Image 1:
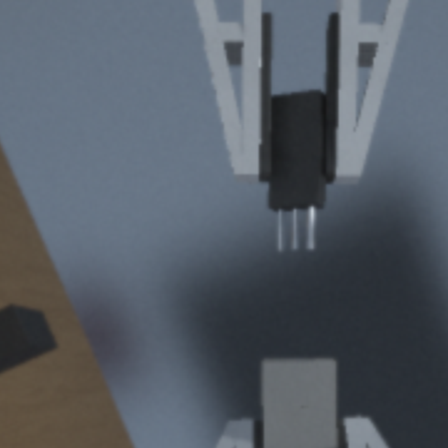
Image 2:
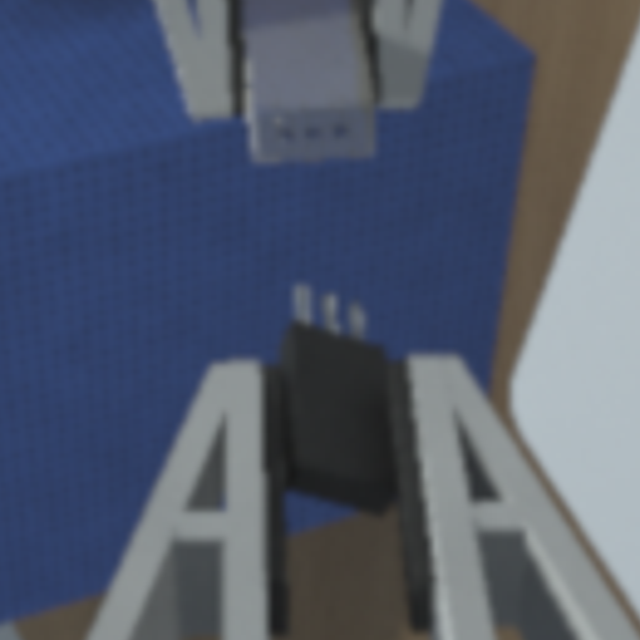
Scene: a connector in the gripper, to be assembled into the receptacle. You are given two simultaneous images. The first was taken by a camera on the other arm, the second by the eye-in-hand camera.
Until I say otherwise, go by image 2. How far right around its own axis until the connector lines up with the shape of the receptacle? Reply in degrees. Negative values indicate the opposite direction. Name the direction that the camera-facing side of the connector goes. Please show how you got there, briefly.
Across its tip, its midline runs from (296, 289) to (359, 308)
Matched to the receptacle, that would run from (294, 300) to (362, 297)
So it's rolled about 24° right
=> -24
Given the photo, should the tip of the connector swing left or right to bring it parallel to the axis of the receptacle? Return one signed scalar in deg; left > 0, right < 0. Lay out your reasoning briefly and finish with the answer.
Tip at (328, 299)
20 mm back along its center line: (339, 452)
If it were straight, that would be at (348, 457)
The difference has a component of 8.7 px left
At about 12.61 px/mm, that's 8.7 / 12.61 = 0.7 mm
Its back end leans asin(0.7 / 20) = 2° that way, so its tip points right
=> 2
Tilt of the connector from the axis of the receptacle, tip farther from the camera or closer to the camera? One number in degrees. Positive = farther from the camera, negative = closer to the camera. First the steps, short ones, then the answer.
Tip at (328, 299)
20 mm back along its center line: (339, 452)
If it were straight, that would be at (348, 457)
The difference has a component of 5.8 px closer to the camera
At about 8.96 px/mm, that's 5.8 / 8.96 = 0.6 mm
Its back end leans asin(0.6 / 20) = 2° that way, so its tip points farther from the camera
=> 2
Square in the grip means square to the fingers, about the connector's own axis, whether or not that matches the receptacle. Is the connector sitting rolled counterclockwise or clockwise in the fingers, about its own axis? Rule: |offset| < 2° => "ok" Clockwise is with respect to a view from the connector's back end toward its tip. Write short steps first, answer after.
Across its tip, its midline runs from (296, 289) to (359, 308)
Square in the fingers, that would run from (294, 300) to (362, 297)
So it's rolled about 24° clockwise
=> clockwise
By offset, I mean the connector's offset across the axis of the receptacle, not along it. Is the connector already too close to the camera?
No
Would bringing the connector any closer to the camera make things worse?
No
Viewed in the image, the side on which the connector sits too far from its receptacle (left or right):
Left
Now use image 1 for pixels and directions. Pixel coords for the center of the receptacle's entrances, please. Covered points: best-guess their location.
(298, 360)
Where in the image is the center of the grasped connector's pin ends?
(295, 249)
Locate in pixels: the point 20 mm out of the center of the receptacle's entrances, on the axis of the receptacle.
(295, 232)
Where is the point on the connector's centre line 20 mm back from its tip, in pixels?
(298, 123)
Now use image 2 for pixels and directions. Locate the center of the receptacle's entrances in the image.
(313, 133)
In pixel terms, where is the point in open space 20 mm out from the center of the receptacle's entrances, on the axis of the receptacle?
(331, 265)
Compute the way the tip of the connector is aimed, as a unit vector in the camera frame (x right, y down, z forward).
[0.00, -0.67, 0.74]
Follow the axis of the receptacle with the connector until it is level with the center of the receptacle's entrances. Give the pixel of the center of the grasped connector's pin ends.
(312, 178)
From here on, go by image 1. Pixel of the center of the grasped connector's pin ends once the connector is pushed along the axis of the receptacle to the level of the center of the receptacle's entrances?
(297, 362)
